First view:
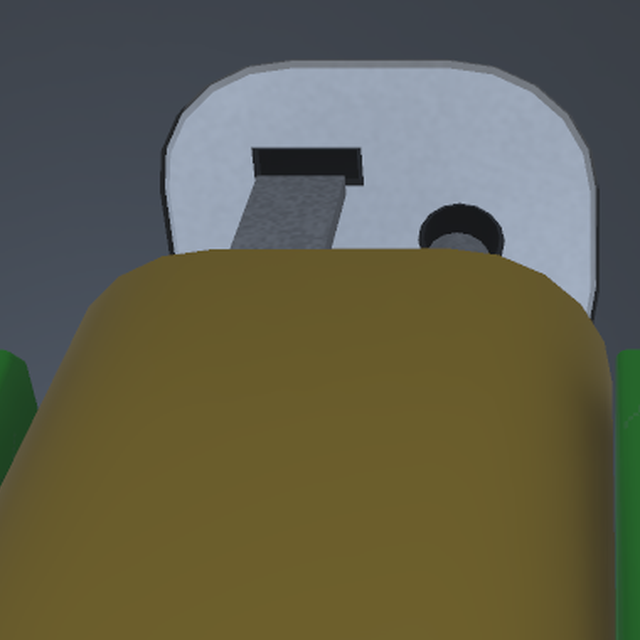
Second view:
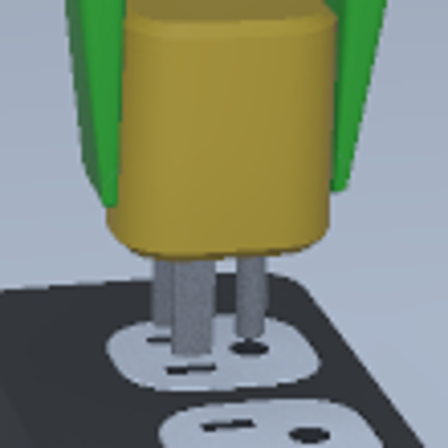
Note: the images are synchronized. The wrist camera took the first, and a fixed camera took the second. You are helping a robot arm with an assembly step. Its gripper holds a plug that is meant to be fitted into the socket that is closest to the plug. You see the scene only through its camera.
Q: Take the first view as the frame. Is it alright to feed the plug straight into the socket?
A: Yes. It's lined up and straight, so slide it straight in.
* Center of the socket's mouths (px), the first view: (383, 240)
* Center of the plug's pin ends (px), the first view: (379, 257)
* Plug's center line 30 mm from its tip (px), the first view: (319, 528)
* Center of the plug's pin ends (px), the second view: (213, 338)
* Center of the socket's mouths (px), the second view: (213, 351)
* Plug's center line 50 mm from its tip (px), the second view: (223, 35)
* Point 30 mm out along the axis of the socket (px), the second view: (218, 172)
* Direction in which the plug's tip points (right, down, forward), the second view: [-0.06, 0.96, 0.27]
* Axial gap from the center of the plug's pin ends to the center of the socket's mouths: 0.0023 m
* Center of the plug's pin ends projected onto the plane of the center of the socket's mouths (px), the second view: (213, 351)
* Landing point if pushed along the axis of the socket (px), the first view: (382, 241)
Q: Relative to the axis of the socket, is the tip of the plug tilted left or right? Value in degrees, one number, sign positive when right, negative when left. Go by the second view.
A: 0
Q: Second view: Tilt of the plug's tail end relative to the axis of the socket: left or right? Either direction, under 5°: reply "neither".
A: neither
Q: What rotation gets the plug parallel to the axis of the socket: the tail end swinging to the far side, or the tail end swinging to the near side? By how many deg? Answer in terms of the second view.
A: Near side, 1°
